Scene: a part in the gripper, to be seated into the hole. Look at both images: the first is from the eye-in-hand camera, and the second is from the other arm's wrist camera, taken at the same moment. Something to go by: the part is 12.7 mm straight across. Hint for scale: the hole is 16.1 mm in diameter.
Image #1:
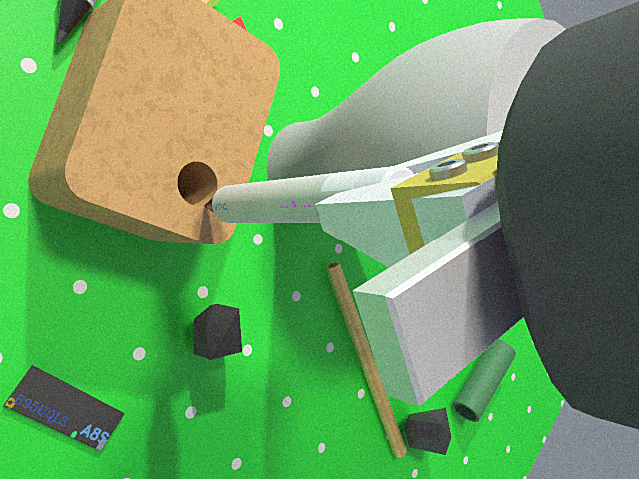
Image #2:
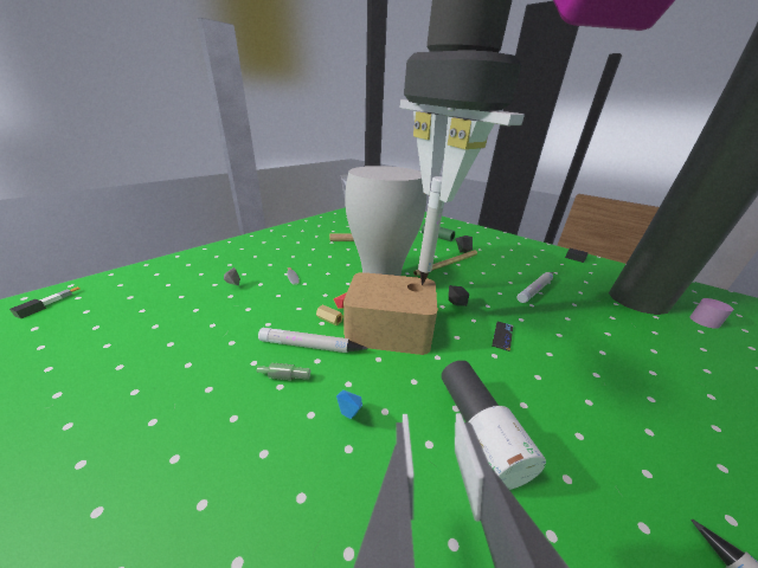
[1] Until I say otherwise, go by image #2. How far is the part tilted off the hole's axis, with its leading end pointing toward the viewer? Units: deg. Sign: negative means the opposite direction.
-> -4

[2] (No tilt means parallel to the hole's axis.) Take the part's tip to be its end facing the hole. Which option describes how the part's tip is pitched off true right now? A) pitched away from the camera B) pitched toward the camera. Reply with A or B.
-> A

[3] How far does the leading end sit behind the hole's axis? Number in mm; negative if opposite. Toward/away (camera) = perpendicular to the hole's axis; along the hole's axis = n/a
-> 5.9

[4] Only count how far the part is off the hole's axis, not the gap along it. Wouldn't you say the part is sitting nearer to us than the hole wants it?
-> No

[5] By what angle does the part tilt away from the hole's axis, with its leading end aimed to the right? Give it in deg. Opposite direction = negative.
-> -2

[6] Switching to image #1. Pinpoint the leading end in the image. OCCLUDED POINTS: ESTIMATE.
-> (205, 205)

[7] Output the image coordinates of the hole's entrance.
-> (197, 183)

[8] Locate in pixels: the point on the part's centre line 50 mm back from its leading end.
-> (278, 201)

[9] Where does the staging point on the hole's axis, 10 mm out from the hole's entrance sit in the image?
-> (211, 181)

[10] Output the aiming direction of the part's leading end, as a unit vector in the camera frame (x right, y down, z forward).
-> [-0.60, -0.02, 0.80]

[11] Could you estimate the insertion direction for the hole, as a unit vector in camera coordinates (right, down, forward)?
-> [-0.65, -0.02, 0.76]

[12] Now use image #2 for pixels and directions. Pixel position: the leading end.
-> (422, 285)

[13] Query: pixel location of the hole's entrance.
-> (415, 287)

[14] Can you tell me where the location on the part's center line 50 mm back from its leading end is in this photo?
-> (430, 238)

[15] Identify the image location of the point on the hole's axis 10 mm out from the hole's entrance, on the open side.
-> (416, 278)

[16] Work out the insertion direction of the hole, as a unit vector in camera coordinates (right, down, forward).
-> [-0.04, 0.86, 0.52]

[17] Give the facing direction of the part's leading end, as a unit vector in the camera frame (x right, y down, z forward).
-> [-0.06, 0.82, 0.57]

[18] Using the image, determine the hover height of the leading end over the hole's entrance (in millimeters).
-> 0.2 mm

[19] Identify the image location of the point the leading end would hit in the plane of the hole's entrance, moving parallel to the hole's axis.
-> (422, 285)

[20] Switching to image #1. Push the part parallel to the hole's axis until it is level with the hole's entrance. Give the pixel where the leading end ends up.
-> (205, 205)
